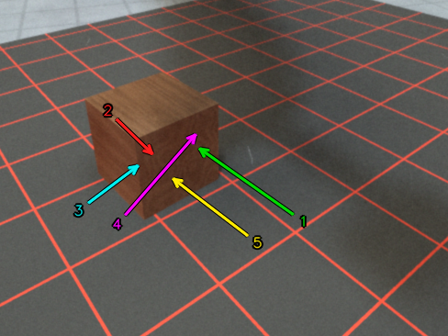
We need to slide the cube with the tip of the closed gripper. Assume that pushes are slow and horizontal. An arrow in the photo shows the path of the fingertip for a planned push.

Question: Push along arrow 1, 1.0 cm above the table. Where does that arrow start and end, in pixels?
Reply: From [292, 213] to [200, 148]

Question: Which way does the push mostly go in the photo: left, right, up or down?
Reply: left

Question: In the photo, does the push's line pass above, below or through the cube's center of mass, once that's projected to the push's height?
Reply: Above it

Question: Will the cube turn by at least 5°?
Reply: Yes
